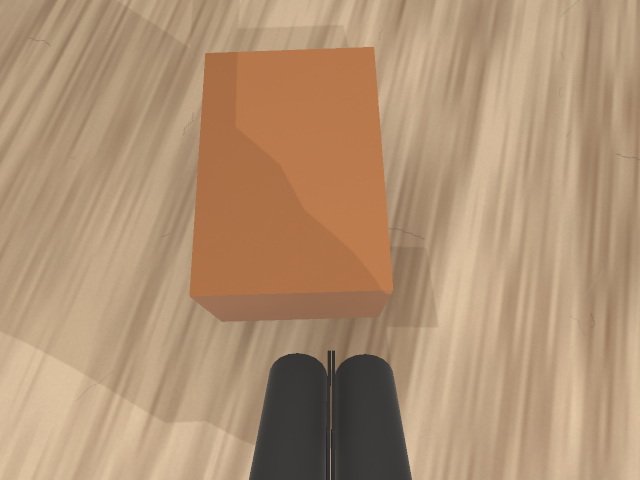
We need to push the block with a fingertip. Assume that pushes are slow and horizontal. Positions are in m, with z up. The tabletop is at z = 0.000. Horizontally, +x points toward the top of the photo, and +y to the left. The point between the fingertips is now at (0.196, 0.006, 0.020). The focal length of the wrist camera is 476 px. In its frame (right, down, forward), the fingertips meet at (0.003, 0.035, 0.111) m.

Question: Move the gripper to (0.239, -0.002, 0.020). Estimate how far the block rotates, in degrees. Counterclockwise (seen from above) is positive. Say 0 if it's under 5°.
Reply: 19
